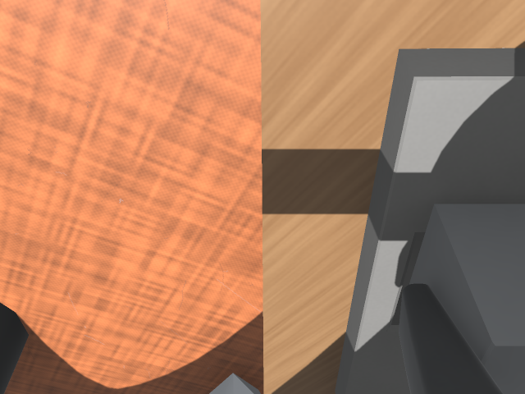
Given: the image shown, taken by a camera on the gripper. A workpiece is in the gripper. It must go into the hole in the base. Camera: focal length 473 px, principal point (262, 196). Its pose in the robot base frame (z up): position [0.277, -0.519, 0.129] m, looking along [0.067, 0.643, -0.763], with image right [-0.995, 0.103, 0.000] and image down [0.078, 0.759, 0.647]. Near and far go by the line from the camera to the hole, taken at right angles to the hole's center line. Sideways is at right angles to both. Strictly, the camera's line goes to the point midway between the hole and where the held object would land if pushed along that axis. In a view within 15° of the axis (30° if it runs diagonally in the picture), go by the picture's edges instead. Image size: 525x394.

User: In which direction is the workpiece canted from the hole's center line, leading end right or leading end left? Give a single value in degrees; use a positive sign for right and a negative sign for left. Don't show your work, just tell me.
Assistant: 0.0
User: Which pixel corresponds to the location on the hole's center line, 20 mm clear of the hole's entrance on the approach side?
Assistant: (479, 368)
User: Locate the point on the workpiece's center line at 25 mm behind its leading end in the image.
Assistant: (509, 370)
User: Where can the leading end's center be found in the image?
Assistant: (462, 259)
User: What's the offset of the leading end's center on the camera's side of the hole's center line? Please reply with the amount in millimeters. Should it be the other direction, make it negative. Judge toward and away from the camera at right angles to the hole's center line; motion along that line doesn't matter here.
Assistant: +9.5
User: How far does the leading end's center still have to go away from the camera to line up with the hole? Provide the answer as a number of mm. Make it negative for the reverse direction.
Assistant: +9.5
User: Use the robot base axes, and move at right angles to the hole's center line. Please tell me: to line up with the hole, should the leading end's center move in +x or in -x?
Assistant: +x
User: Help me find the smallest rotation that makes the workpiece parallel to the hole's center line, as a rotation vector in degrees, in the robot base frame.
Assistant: [0, 0, 0]
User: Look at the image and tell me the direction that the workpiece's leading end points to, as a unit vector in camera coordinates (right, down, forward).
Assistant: [0.00, -0.65, 0.76]
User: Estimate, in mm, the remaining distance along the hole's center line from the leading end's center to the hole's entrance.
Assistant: 1.3 mm
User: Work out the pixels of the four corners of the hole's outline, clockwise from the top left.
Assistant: (419, 236), (518, 235), (473, 328), (392, 328)
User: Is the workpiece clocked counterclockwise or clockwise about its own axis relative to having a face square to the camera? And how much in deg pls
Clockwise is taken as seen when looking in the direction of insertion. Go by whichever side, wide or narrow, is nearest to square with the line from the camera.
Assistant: clockwise, 29.4 degrees
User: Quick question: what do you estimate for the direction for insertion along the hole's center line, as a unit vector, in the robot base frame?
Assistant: [0.00, 0.00, -1.00]
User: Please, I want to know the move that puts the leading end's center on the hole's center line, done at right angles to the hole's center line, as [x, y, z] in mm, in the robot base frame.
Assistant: [0.8, 10.5, 0.0]
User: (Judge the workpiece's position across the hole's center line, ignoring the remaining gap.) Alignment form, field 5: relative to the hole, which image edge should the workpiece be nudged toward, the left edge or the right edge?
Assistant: Left edge
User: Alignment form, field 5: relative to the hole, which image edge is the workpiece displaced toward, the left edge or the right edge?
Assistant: Right edge
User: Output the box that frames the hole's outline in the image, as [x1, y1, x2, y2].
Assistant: [392, 235, 518, 328]
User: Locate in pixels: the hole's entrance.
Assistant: (448, 286)
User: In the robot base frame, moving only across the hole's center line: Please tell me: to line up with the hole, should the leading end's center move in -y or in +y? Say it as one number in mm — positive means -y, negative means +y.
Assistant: -10.5
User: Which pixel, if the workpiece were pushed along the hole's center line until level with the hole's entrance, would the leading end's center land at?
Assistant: (460, 254)
